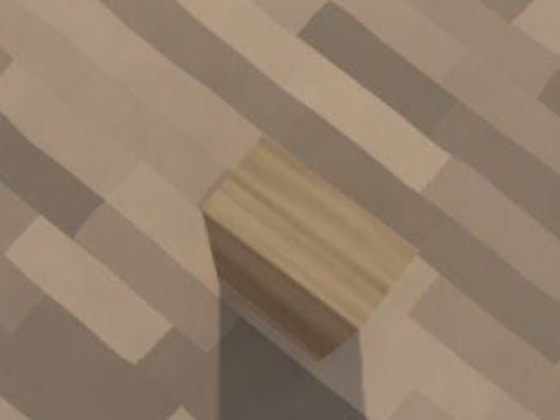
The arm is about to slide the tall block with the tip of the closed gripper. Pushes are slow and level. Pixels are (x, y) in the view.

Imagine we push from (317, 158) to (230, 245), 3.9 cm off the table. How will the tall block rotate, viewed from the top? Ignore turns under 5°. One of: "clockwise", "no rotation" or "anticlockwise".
anticlockwise
